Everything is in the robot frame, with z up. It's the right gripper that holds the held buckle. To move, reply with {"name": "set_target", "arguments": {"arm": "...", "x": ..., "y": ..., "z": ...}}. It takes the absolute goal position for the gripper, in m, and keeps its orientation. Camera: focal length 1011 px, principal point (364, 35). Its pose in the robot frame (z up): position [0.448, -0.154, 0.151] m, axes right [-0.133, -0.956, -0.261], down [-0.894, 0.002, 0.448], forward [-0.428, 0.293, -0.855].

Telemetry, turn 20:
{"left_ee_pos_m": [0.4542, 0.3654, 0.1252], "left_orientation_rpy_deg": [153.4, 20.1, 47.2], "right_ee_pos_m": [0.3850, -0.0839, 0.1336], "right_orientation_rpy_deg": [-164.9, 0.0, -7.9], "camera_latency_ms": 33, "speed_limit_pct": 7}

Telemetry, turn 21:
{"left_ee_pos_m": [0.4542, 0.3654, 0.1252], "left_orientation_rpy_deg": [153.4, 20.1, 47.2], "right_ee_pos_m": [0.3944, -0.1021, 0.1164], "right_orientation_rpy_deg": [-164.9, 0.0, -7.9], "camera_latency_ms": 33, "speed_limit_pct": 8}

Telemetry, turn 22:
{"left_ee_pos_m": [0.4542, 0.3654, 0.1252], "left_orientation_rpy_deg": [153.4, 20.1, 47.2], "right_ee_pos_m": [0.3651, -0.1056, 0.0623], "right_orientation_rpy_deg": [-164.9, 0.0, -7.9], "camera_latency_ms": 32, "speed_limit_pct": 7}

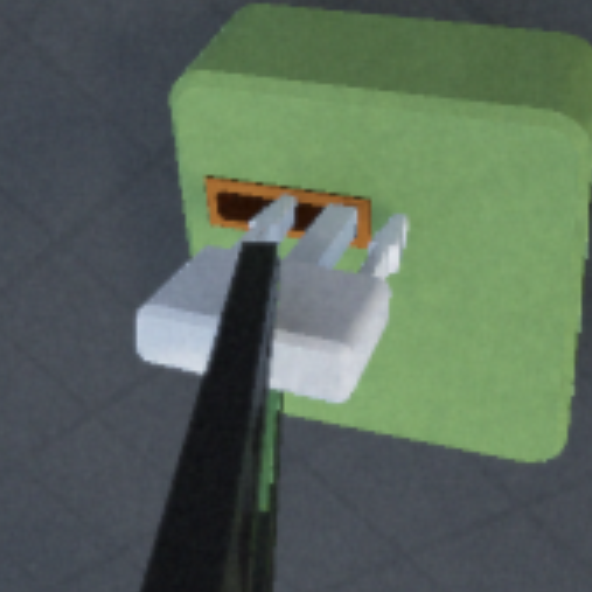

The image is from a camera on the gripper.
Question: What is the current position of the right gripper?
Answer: [0.3651, -0.1056, 0.0623]
